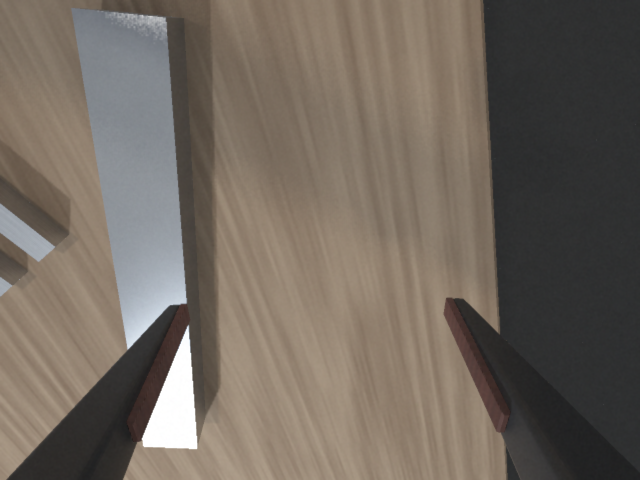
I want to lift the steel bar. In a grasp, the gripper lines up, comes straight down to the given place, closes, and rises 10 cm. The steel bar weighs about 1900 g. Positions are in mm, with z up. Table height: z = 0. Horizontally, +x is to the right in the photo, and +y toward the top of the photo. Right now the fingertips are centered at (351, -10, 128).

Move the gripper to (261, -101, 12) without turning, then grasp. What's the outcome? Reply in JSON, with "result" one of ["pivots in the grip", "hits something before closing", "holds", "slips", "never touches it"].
{"result": "pivots in the grip"}
